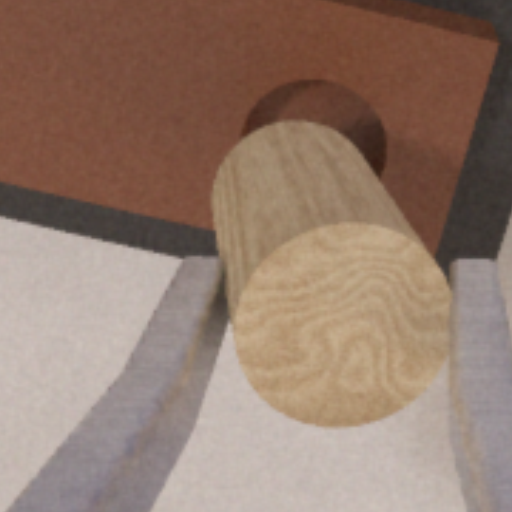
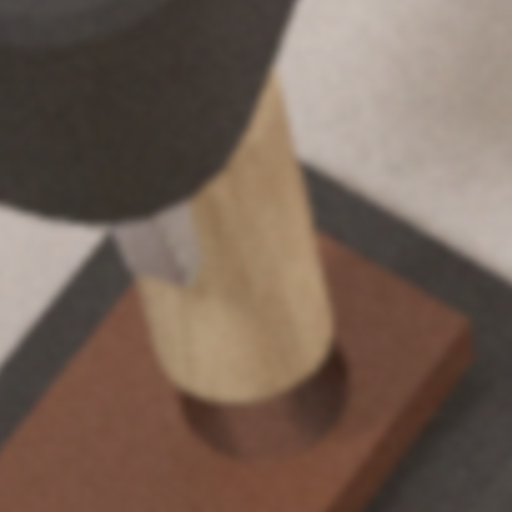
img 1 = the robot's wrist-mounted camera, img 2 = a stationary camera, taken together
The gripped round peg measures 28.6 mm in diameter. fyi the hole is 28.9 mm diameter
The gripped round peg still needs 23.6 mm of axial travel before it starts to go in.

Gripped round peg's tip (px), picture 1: (293, 200)
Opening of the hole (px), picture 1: (313, 149)
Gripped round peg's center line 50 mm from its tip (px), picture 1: (339, 312)
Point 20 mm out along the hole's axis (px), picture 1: (307, 192)
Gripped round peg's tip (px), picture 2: (244, 332)
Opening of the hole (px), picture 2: (263, 385)
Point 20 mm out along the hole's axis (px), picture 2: (251, 331)
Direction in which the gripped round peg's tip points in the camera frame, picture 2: [0.00, 0.58, 0.82]
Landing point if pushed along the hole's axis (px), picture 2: (259, 396)
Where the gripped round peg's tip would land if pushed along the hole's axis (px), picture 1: (301, 149)
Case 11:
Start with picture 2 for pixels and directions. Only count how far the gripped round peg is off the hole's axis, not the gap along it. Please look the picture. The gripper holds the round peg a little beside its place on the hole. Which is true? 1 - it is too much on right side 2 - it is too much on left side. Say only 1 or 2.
2
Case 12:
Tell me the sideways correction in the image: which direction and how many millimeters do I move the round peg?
Right, 1.2 mm
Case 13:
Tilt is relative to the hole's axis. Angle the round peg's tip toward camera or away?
away
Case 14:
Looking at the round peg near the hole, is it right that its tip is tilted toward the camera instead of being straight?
Yes
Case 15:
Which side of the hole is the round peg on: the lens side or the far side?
the lens side
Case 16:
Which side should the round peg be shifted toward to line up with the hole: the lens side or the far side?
the far side
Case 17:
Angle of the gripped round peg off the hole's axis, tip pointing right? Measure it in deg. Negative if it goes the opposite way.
0
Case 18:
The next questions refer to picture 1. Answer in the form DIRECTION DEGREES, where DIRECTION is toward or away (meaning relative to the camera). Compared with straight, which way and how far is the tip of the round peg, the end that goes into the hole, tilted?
away 9
